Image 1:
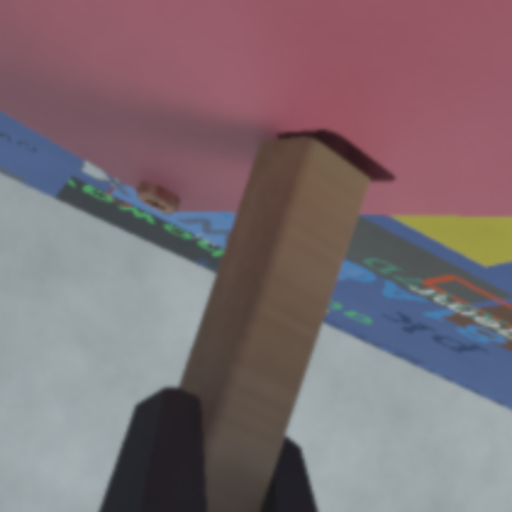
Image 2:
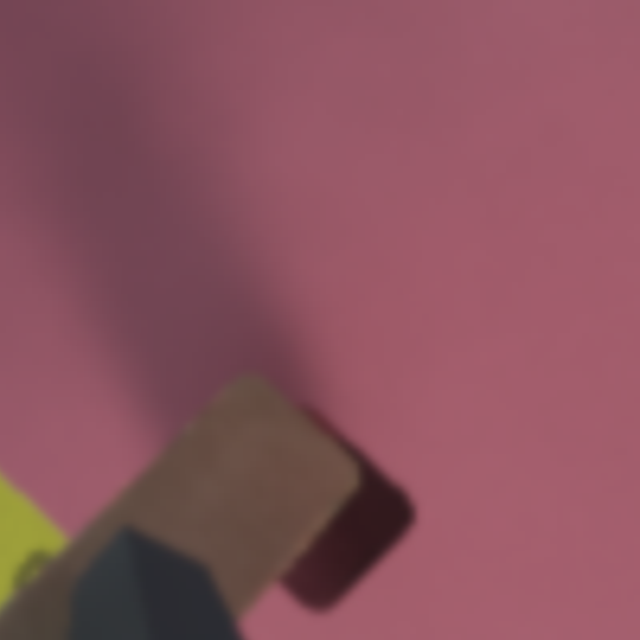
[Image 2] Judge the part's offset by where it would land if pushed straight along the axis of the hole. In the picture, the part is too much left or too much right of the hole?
Too much left
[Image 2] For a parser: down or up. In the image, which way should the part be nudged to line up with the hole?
down
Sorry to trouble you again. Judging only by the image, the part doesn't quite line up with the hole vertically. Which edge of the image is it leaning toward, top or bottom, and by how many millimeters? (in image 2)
Top, 2 mm
